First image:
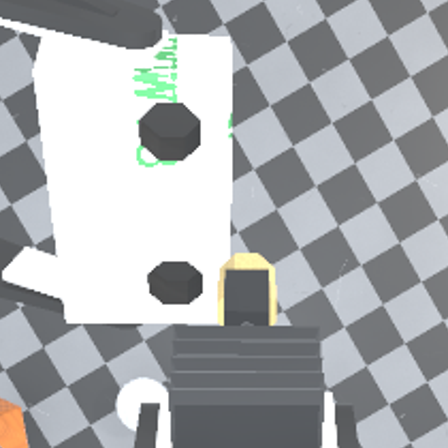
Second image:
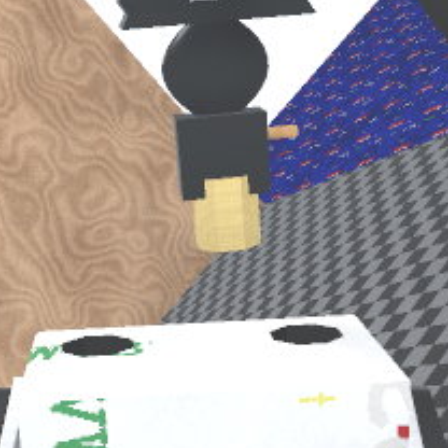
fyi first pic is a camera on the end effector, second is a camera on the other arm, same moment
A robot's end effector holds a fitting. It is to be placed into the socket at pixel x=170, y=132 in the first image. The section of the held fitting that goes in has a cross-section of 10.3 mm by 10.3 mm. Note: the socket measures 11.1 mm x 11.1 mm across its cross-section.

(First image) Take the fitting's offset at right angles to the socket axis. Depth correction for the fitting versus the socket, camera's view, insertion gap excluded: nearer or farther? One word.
nearer

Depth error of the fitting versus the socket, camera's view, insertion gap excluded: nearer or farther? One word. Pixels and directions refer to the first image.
farther

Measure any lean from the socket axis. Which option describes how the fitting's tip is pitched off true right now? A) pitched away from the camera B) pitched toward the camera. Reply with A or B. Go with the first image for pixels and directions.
A

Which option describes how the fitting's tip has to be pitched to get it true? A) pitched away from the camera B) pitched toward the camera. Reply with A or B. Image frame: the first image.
B

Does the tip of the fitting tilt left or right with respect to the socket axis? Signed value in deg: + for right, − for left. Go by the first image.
2

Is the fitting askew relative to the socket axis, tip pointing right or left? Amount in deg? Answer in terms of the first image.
2 degrees right
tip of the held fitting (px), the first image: (246, 276)
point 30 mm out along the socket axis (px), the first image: (166, 228)
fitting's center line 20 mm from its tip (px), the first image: (246, 341)
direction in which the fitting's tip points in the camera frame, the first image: [-0.02, -0.66, 0.75]
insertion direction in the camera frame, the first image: [-0.05, -0.70, 0.71]
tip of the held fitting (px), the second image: (228, 244)
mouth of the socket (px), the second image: (97, 345)
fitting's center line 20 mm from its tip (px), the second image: (219, 120)
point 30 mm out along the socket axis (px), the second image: (82, 147)
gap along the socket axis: 12 mm
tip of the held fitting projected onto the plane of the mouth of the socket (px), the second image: (230, 315)
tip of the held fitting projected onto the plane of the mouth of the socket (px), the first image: (244, 238)
